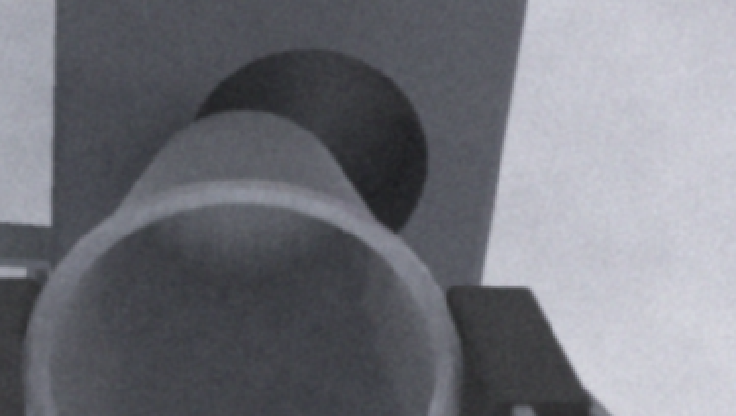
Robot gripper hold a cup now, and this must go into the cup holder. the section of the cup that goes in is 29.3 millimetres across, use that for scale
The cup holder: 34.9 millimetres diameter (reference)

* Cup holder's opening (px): [306, 164]
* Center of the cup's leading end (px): [244, 205]
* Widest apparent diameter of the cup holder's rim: 243 px
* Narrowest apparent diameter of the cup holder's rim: 222 px
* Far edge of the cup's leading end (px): [250, 294]
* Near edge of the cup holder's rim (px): [300, 49]
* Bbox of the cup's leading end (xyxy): [143, 110, 345, 294]
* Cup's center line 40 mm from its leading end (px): [241, 386]
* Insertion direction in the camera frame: [0.01, -0.27, 0.96]
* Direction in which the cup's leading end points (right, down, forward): [0.01, -0.27, 0.96]
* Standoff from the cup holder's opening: 0.6 mm
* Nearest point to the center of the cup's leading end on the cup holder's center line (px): [306, 166]
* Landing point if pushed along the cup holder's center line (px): [244, 203]
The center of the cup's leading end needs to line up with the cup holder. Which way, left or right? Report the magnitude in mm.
Right, 9.2 mm
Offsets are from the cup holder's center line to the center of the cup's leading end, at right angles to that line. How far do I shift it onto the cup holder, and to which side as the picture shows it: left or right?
9.2 mm to the right
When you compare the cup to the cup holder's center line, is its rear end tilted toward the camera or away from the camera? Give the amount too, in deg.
0°
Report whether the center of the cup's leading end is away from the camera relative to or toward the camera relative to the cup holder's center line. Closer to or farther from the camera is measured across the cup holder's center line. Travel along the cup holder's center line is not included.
Away
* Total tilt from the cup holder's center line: 0°
